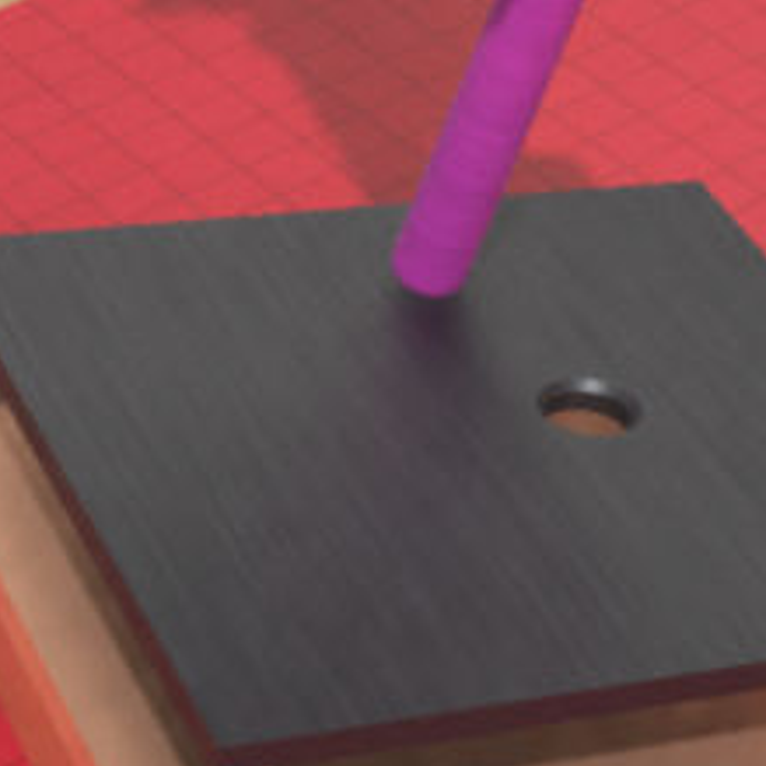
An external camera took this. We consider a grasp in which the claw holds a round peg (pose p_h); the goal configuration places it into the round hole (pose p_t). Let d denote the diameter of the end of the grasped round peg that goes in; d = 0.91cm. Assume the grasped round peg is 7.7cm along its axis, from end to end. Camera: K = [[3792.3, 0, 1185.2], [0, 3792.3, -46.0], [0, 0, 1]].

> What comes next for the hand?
Swing the round peg's back end 9 degrees left and 20 degrees to the far side, pivoting on its tip. Move the round peg 20.4 mm right and 22.8 mm to the near side. Then slide it straight in.
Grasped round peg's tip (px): x=430, y=264
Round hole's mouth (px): x=589, y=406
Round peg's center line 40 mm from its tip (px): x=523, y=39
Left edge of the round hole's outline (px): x=544, y=400
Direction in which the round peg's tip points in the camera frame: [-0.38, 0.67, 0.64]
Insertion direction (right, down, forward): [-0.22, 0.90, 0.38]
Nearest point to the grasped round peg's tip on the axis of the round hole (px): x=592, y=390
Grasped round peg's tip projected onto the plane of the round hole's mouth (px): x=427, y=280
